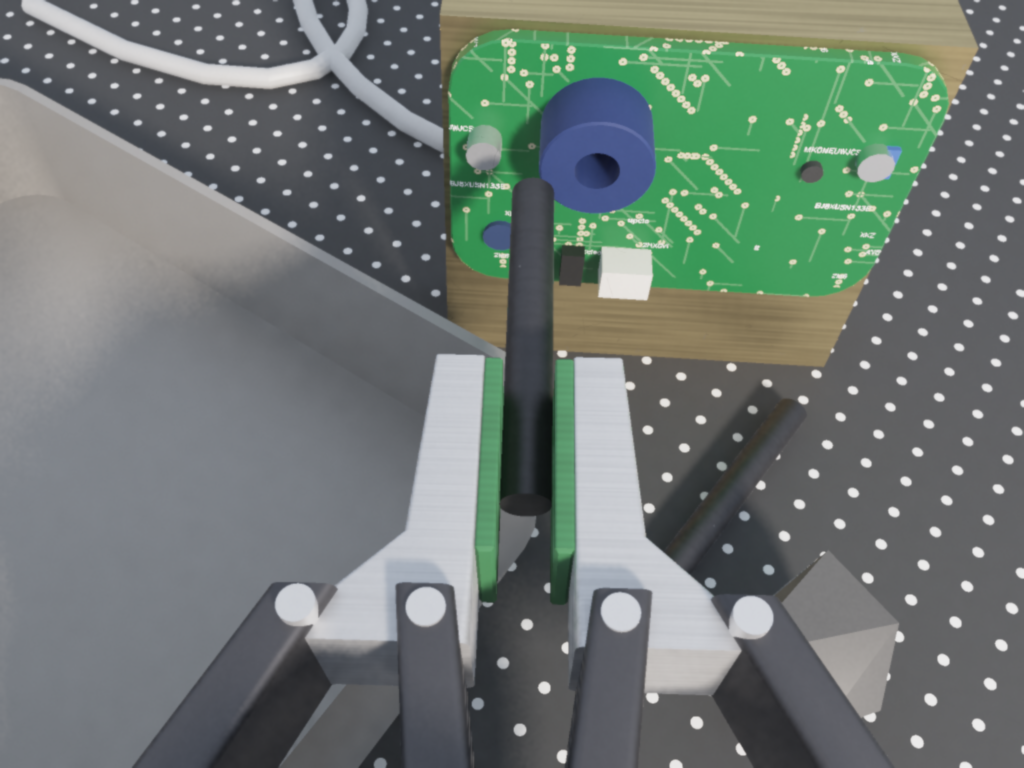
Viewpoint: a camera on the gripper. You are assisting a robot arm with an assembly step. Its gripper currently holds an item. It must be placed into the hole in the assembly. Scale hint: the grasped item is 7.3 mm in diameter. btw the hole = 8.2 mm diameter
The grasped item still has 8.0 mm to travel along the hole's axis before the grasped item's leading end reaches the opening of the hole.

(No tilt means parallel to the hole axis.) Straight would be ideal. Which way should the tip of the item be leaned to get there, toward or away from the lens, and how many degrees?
Away from the lens, 4°
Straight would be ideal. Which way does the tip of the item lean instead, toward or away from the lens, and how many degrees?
Toward the lens, 4°
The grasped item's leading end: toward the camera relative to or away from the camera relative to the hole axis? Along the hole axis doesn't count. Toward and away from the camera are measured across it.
toward
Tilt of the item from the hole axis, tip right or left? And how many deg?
left, 1°
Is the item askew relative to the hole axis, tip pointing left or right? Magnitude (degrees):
left, 1°
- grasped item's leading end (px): [533, 193]
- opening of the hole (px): [597, 171]
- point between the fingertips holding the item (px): [528, 392]
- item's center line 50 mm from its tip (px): [527, 444]
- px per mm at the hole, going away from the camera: 4.4
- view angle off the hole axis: 40°
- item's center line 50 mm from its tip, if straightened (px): [521, 431]
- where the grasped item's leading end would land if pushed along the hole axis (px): [534, 163]
